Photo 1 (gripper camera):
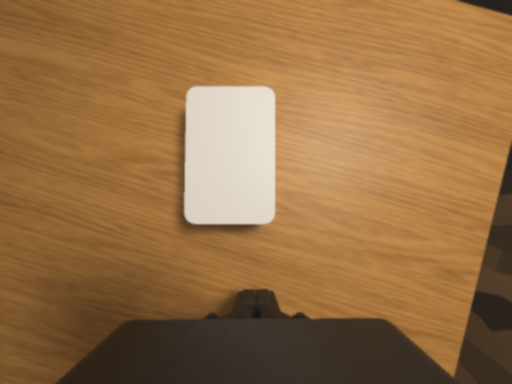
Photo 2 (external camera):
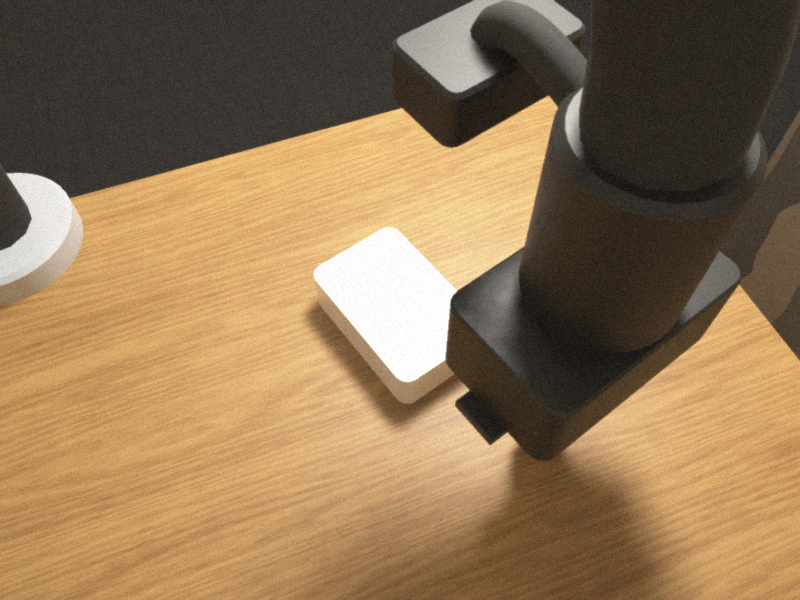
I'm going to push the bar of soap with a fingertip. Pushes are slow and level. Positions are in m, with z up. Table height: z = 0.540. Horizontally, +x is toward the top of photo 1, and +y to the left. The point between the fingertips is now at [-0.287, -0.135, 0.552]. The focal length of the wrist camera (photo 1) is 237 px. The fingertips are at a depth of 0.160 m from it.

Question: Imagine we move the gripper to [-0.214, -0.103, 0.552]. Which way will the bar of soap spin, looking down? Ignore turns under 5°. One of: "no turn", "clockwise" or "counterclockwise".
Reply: clockwise

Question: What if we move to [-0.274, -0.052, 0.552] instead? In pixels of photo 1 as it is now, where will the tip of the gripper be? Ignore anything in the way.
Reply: [134, 280]
